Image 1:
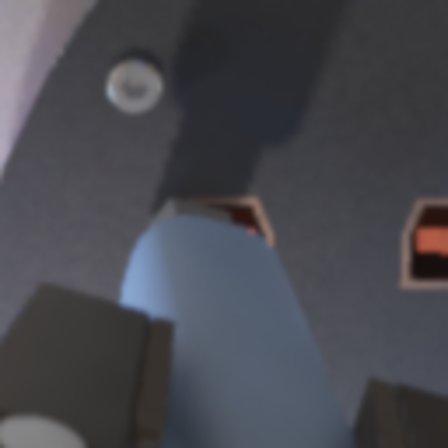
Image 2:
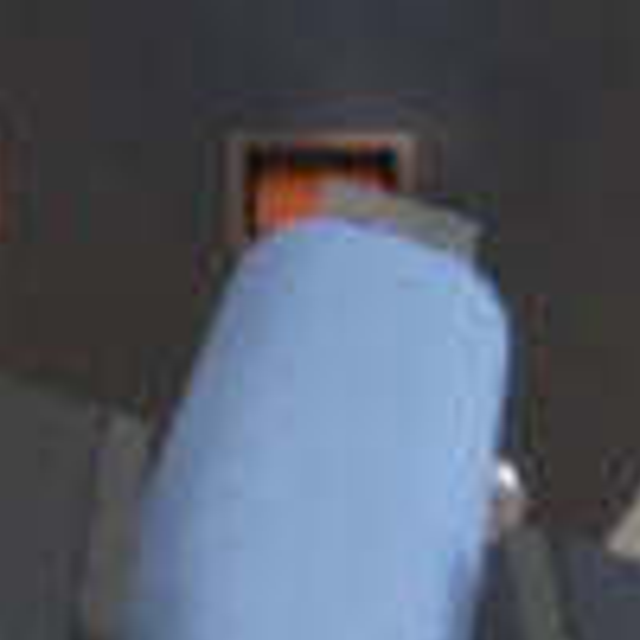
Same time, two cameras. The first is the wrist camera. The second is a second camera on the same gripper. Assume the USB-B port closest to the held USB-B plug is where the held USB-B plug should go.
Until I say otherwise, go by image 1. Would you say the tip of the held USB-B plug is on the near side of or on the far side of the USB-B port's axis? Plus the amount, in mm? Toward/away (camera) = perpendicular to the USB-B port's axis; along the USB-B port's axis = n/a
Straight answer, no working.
Near side, 1.2 mm
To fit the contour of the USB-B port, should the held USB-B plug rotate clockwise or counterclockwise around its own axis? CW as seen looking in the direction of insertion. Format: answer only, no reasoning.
Counterclockwise
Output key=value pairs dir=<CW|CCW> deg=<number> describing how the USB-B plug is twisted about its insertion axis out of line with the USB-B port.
dir=CW deg=16
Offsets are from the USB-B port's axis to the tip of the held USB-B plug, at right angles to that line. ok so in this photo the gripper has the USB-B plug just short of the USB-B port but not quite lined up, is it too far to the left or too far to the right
too far to the left
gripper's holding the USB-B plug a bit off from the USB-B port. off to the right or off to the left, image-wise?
to the left
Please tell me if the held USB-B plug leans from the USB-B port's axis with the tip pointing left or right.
Left
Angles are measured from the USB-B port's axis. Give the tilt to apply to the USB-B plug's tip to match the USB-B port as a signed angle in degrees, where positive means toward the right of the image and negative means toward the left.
+7°
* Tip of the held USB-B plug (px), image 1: (189, 240)
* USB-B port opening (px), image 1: (222, 242)
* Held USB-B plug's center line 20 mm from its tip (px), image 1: (210, 321)
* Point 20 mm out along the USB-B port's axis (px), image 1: (218, 324)
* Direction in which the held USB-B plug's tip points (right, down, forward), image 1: [-0.10, -0.16, 0.98]
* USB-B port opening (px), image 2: (321, 214)
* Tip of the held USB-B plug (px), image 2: (382, 262)
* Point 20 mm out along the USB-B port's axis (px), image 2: (327, 355)
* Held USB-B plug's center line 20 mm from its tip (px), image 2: (341, 416)
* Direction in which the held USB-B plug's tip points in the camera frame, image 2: [0.15, -0.18, 0.97]
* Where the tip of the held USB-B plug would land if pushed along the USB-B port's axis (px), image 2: (380, 240)
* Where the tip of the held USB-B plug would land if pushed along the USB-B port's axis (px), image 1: (190, 227)
